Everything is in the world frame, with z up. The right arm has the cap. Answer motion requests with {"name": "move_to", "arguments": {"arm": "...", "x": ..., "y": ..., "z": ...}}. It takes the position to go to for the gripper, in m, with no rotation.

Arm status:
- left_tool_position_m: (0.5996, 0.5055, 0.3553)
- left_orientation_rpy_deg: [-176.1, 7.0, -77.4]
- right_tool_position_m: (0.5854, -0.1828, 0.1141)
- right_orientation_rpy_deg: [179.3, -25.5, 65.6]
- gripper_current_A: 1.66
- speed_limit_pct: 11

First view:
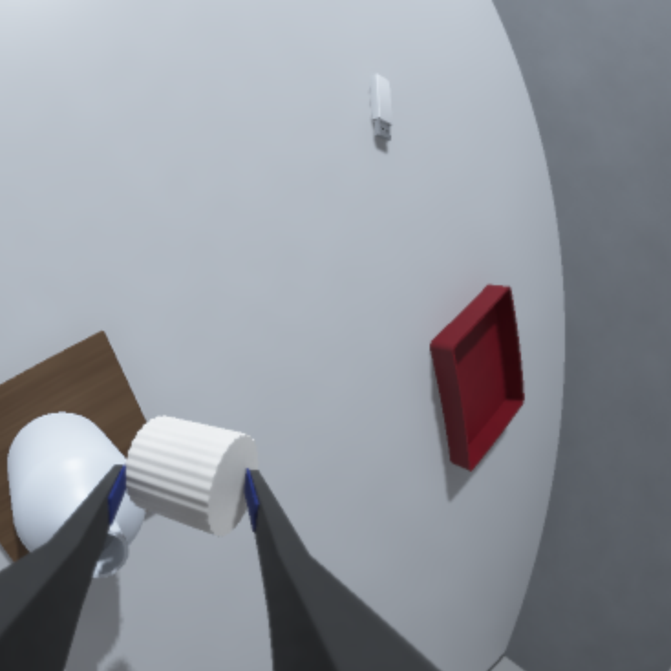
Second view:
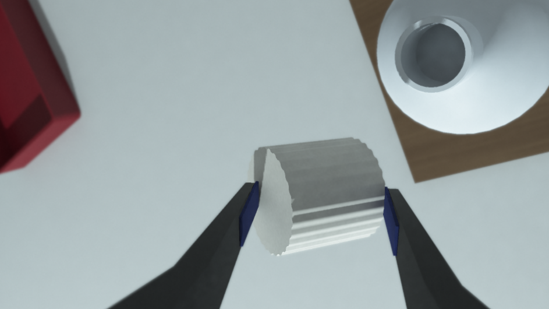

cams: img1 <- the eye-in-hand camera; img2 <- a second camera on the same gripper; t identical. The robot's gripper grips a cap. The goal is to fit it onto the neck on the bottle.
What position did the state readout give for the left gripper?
(0.5996, 0.5055, 0.3553)
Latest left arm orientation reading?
[-176.1, 7.0, -77.4]
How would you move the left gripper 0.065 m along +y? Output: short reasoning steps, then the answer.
Now at (0.5996, 0.5055, 0.3553)
Move by (0.0000, 0.0650, 0.0000)
x: 0.5996 + 0.0000 = 0.5996
y: 0.5055 + 0.0650 = 0.5705
z: 0.3553 + 0.0000 = 0.3553
Answer: {"name": "move_to", "arguments": {"arm": "left", "x": 0.5996, "y": 0.5705, "z": 0.3553}}
